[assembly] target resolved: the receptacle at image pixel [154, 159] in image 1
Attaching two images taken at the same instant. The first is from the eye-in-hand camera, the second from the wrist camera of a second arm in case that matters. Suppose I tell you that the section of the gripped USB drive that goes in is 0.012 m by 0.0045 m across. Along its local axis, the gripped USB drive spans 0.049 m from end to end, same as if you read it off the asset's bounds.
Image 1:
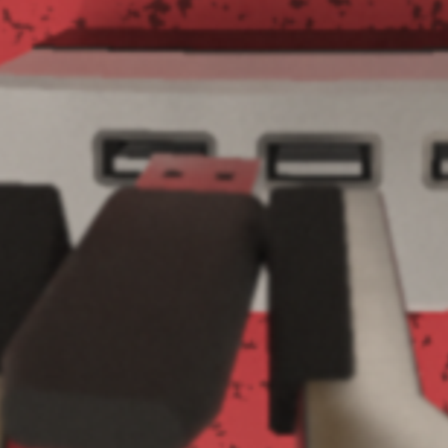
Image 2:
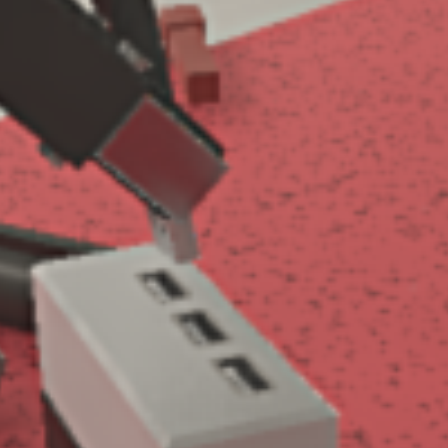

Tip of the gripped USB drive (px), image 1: (208, 175)
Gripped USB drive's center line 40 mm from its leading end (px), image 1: (120, 365)
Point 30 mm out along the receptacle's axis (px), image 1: (107, 229)
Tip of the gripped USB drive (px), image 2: (177, 252)
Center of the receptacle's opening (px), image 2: (163, 285)
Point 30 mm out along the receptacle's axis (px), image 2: (156, 119)
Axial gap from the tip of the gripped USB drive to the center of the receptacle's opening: 9 mm
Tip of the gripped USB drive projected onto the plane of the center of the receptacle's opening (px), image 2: (179, 300)
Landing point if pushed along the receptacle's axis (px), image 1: (216, 157)
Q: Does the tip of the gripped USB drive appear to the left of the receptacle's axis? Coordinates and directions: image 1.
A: No
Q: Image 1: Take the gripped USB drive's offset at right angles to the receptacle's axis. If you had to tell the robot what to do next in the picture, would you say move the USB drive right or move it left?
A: I'd say move it left.
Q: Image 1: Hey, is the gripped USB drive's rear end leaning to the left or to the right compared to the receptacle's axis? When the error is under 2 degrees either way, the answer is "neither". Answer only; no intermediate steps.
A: Left
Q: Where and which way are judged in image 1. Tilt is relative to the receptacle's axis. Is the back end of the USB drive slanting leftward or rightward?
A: It slants leftward.
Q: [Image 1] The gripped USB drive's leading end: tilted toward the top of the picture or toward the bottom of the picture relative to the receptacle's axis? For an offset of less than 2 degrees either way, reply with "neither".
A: Up
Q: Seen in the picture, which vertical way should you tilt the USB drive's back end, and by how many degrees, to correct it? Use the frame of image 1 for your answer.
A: Up, 9°
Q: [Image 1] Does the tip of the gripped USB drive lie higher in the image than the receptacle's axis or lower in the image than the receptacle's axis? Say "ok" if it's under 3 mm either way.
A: ok
